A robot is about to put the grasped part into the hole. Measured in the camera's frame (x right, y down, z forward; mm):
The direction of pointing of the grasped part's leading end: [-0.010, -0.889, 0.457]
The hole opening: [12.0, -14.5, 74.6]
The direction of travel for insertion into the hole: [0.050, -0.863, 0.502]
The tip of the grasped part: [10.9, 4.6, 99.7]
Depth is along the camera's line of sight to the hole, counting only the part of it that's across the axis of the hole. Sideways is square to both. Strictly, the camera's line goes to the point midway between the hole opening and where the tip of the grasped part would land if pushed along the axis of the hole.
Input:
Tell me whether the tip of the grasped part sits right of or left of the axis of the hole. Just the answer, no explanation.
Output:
Left
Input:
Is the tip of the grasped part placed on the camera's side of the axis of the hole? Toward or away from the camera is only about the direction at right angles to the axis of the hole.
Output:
No
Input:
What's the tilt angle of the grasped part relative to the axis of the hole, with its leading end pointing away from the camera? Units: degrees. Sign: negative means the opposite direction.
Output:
-3.4
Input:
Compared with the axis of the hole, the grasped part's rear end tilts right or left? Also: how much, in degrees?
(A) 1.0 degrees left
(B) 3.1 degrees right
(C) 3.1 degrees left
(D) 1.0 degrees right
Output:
B
